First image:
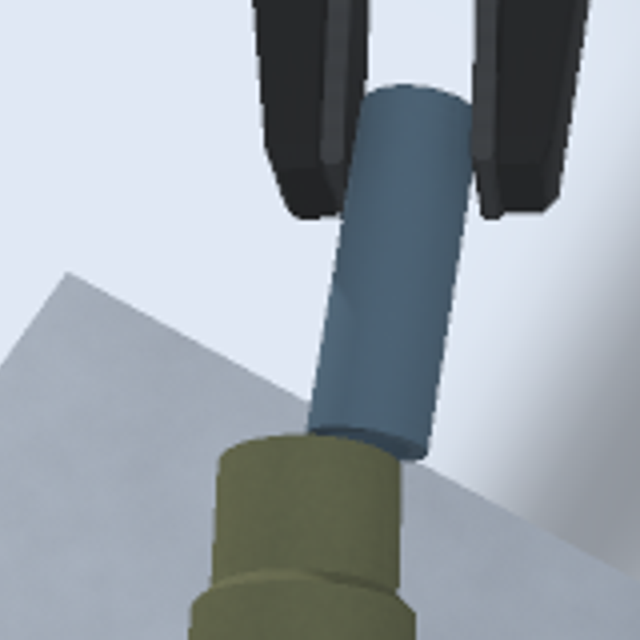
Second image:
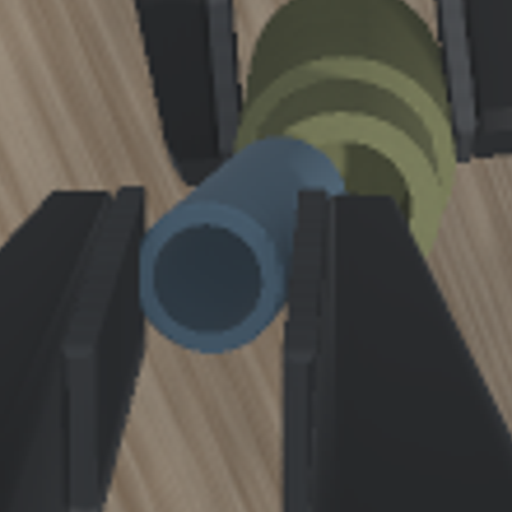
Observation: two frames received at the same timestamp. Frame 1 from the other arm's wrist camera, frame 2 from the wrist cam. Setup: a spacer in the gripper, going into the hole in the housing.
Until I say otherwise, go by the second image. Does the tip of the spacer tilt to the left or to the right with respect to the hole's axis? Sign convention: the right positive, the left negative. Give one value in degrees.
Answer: 8.2

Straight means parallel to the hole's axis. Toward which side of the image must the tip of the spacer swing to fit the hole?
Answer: Left

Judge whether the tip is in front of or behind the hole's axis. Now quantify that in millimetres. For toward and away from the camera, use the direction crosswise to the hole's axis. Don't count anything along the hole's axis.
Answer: In front, 1 mm

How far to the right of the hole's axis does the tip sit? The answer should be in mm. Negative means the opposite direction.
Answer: -5

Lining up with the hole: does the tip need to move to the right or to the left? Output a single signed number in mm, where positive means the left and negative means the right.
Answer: -5

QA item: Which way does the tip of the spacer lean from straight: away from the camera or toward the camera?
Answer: The tip leans 5.5° away from the camera.

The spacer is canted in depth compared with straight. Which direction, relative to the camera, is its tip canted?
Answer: Away from the camera
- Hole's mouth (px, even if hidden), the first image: [310, 468]
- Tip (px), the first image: [366, 444]
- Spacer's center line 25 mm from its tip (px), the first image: [414, 157]
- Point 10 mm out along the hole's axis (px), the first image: [315, 355]
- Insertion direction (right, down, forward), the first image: [-0.04, 0.96, -0.29]
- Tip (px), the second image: [281, 202]
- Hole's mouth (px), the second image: [342, 207]
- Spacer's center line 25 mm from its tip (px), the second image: [219, 266]
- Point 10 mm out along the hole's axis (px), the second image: [342, 245]
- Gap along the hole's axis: 2 mm
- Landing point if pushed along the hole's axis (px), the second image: [282, 196]
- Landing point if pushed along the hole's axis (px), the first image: [366, 463]

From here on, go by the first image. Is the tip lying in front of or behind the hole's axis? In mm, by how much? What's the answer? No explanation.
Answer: In front, 2 mm

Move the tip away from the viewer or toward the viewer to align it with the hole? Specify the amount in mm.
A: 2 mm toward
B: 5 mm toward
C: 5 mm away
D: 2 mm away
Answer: D
